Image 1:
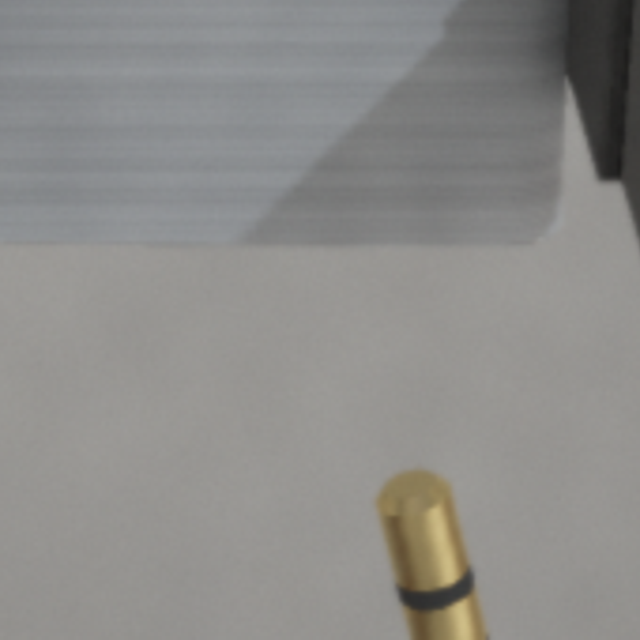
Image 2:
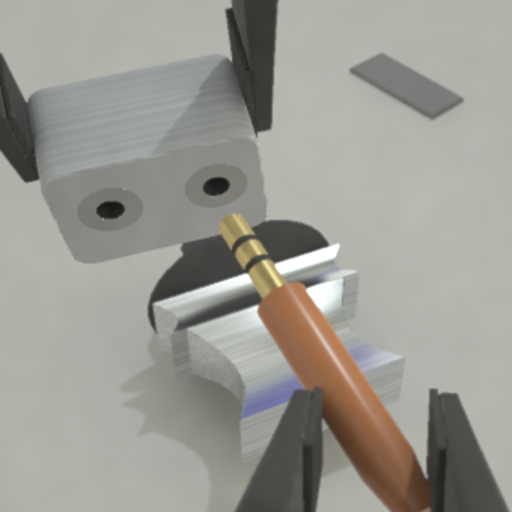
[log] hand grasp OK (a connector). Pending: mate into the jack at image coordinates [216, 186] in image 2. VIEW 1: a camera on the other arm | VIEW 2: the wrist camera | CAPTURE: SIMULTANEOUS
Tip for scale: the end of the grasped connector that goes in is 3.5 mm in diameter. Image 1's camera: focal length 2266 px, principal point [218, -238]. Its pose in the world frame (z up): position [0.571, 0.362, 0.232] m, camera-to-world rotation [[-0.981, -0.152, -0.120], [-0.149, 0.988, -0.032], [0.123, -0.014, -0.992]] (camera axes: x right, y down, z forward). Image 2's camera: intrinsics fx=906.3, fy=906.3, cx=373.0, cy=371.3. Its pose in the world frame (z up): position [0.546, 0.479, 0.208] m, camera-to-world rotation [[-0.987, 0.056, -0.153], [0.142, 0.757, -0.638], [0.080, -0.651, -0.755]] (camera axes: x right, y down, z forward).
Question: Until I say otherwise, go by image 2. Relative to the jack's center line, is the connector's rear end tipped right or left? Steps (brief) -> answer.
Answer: Tip at [229, 220]
30 mm back along its center line: [348, 404]
If it were straight, that would be at [287, 427]
The difference has a component of 65.2 px right
At about 8.89 px/mm, that's 65.2 / 8.89 = 7.3 mm
Its rear end leans asin(7.3 / 30) = 14° that way, so its tip points left
Final answer: right
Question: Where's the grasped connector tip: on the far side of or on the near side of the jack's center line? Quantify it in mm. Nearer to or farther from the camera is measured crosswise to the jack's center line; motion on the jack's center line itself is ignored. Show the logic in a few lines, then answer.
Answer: Image 2: tip at [229, 220], jack at [216, 186]
Image 1: tip at [410, 484], jack at [400, 180]
Let g be the gap along the axis, d the offset away from image 2's camera, and s the offset to the right in image 2
s ≈ 0.4 mm
In image 2 it looks 4.5 mm out along the axis: 0.76 g + 0.65 d = 4.5
In image 1 it looks 13.3 mm out along the axis: 0.94 g - 0.35 d - 0.01 s = 13.3
Solving: g = 11.7 mm, d = -6.7 mm
Final answer: 6.7 mm to the near side
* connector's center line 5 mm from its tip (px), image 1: [435, 584]
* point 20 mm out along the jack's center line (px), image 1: [393, 576]
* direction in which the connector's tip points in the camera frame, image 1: [-0.24, -0.95, -0.17]
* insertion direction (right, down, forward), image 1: [0.00, -0.98, -0.17]
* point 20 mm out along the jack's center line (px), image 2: [248, 302]
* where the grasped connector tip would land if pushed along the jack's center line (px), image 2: [210, 152]
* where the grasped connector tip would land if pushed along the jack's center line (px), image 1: [414, 234]
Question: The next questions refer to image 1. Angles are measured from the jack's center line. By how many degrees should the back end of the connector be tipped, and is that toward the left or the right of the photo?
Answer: 14°, toward the left.
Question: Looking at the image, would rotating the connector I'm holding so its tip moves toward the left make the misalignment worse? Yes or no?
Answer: Yes
